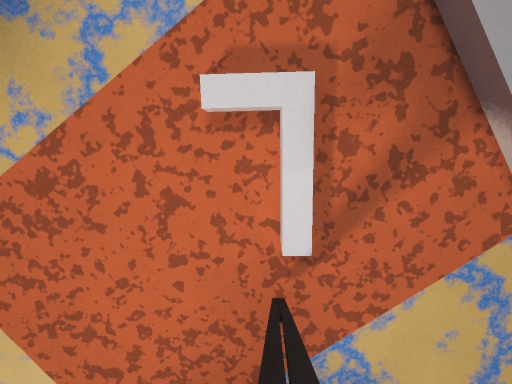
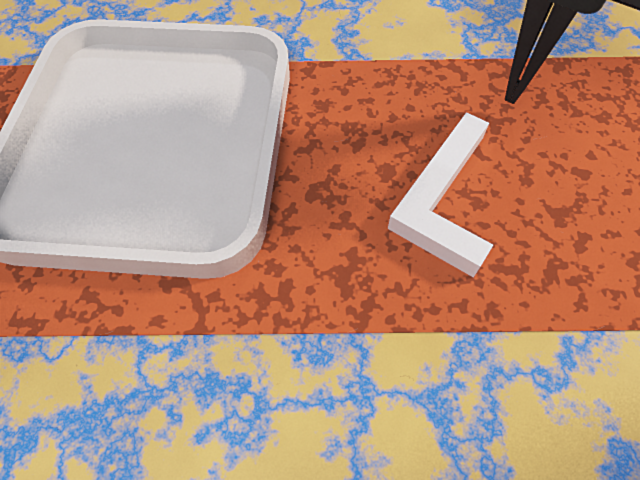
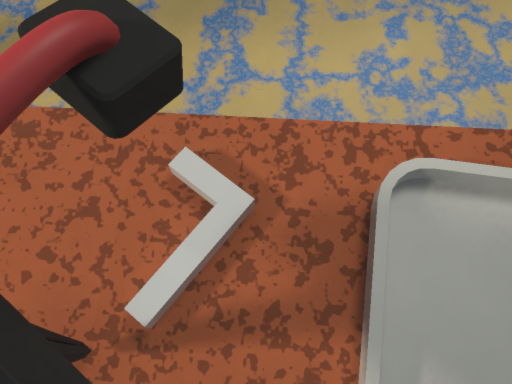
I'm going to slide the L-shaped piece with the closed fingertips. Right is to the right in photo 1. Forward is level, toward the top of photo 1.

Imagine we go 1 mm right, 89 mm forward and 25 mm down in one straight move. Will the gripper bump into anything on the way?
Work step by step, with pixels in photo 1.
Path of the gripper's tip: (278, 300) to (278, 166)
Height above the table: 12 mm to -13 mm
After 33 mm, a finger hits the L-shaped piece at (282, 256).
Answer: Yes.
